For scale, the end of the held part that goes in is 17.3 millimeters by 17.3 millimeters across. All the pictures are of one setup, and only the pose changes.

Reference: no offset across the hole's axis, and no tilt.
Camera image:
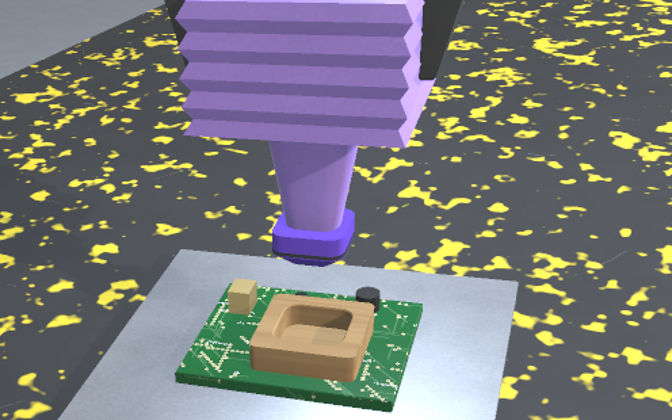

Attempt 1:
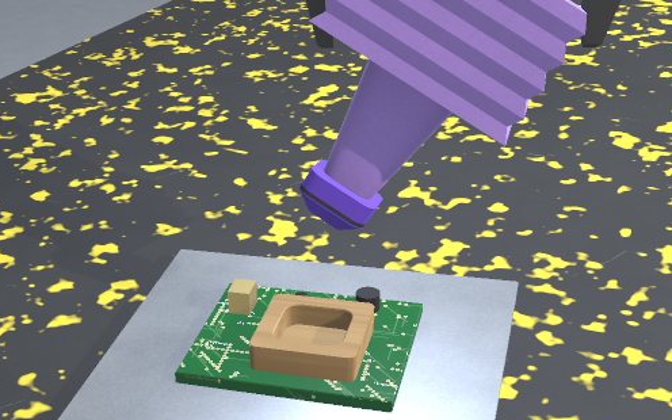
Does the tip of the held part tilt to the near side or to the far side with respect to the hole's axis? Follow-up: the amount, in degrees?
near side, 7°
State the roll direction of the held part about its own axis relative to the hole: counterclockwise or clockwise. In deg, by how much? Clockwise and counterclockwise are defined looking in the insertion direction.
clockwise, 3°
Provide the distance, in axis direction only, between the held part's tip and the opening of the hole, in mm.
29.7 mm

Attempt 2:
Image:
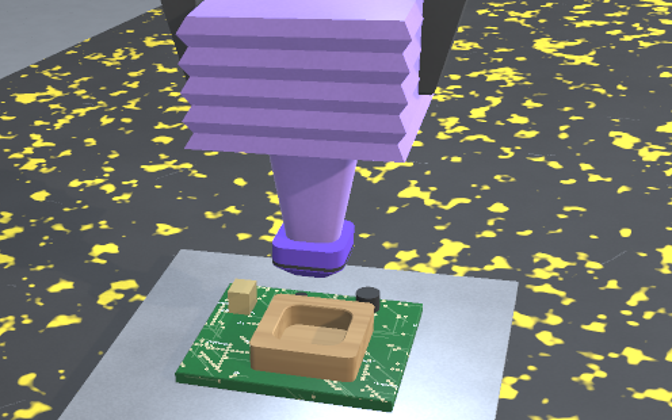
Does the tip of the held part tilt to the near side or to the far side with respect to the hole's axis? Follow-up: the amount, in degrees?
0°
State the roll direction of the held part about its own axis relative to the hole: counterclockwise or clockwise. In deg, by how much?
0°
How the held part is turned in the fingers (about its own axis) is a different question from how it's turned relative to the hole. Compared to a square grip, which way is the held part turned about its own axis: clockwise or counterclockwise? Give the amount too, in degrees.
0°
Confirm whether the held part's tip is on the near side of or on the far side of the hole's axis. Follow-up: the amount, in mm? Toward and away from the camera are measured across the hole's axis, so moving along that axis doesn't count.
near side, 0.1 mm
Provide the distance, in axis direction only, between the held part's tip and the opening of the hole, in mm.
16.2 mm

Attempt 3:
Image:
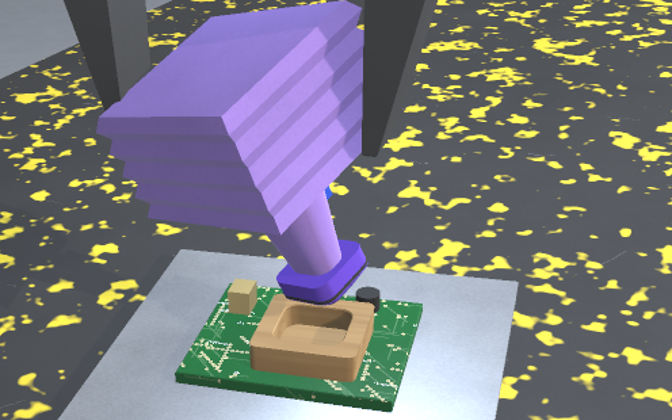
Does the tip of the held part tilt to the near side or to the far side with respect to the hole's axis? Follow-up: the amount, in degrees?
far side, 6°
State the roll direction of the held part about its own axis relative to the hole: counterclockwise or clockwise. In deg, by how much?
clockwise, 29°
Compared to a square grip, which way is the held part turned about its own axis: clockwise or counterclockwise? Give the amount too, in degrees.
clockwise, 22°
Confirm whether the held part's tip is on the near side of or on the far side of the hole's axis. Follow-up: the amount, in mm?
near side, 0.2 mm
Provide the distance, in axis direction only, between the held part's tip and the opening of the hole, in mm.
9.8 mm

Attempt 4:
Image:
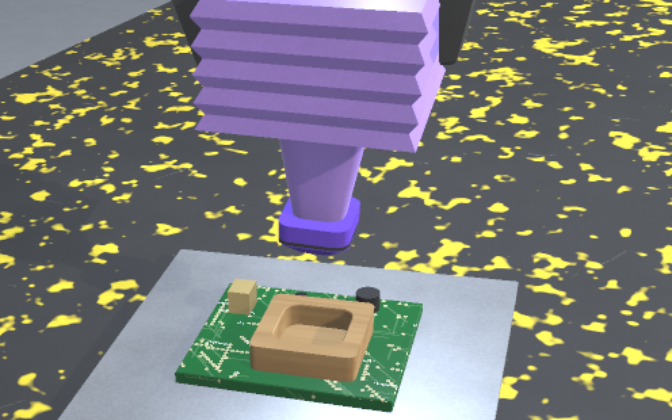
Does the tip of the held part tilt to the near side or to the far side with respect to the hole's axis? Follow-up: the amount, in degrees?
far side, 4°
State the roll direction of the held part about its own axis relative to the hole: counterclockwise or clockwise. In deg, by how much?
0°
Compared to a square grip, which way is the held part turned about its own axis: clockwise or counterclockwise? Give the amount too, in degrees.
0°
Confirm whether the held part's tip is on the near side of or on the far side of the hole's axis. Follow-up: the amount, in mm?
far side, 4.9 mm
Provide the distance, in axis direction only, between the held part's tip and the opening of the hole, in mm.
20.0 mm

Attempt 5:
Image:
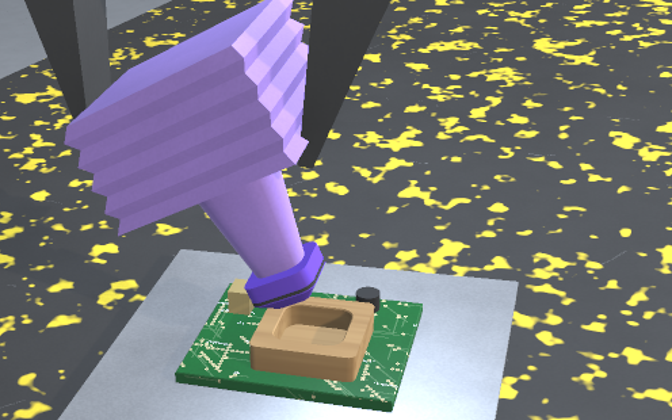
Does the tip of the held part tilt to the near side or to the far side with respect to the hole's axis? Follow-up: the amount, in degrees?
near side, 6°
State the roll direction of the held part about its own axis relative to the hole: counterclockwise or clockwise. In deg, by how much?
counterclockwise, 1°
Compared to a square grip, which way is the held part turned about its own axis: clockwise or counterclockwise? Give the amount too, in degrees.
clockwise, 1°
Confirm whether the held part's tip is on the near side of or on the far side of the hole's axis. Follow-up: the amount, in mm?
far side, 1.5 mm
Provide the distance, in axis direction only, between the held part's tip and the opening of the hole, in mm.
7.5 mm

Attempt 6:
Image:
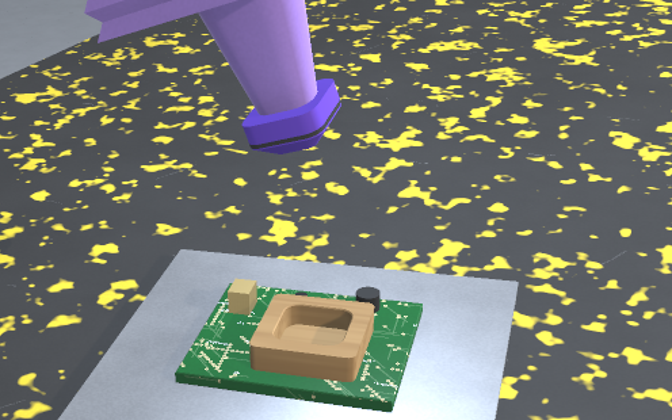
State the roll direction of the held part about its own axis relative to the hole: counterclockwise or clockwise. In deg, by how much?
clockwise, 6°
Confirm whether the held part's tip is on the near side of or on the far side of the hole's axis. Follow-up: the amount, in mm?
near side, 11.4 mm
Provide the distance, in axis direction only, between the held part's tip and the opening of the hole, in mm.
52.9 mm

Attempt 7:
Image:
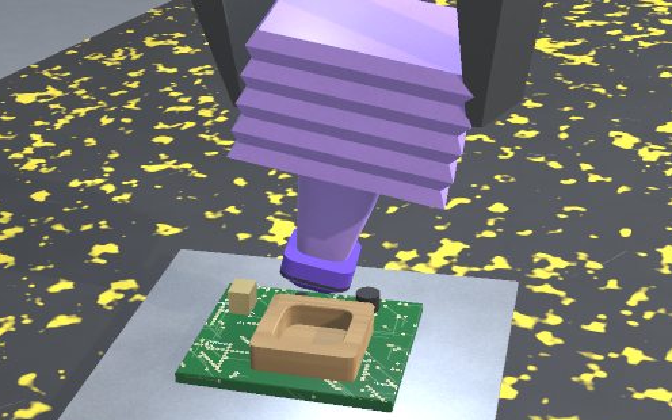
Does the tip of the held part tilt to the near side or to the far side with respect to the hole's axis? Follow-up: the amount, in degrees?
far side, 3°
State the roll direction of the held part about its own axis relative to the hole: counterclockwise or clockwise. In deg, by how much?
counterclockwise, 3°
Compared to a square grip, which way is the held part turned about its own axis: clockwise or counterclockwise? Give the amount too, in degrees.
counterclockwise, 29°
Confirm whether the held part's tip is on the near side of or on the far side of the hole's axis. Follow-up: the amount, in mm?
far side, 2.3 mm
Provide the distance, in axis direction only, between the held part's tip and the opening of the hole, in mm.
11.1 mm
